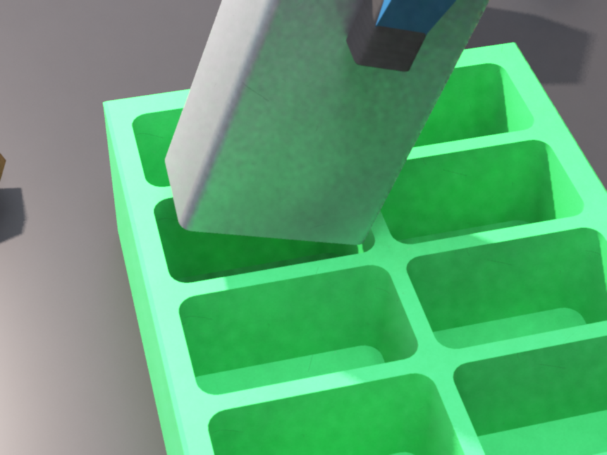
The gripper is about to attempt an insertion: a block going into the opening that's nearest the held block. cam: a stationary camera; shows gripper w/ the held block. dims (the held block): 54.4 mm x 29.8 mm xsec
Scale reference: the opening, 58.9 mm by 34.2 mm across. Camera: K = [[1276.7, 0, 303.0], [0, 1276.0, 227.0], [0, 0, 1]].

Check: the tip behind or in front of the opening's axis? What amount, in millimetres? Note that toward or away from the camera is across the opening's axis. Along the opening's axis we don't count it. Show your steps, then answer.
Tip at [264, 200], opening at [263, 224]
Gap along the axis ≈ 10.0 mm
Pushed straight in, it lands at [264, 226]
Its miss has a component of 1.2 px toward the viewer
Scale that way ≈ 2.49 px/mm
Offset = 1.2 / 2.49 = 0.5 mm
So: in front, 0.5 mm
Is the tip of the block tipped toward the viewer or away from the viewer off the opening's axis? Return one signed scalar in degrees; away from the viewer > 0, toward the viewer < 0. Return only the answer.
-3
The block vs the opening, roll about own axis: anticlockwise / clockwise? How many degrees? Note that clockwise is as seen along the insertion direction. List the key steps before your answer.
Across its tip, its midline runs from [171, 191] to [352, 209]
Matched to the opening, that would run from [171, 193] to [352, 207]
So it's rolled about 1° clockwise
So: clockwise, 1 degree
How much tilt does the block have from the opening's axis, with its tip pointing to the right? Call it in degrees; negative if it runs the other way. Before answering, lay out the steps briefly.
Tip at [264, 200]
50 mm back along its center line: [326, 60]
If it were straight, that would be at [264, 57]
The difference has a component of 62.2 px to the right
At about 3.96 px/mm, that's 62.2 / 3.96 = 15.7 mm
Its upper end leans asin(15.7 / 50) = 18° that way, so its tip points to the left
So: -18
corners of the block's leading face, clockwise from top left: [162, 154], [340, 174], [366, 246], [180, 231]
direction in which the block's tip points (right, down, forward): [-0.33, 0.70, 0.63]
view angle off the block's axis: 51 degrees
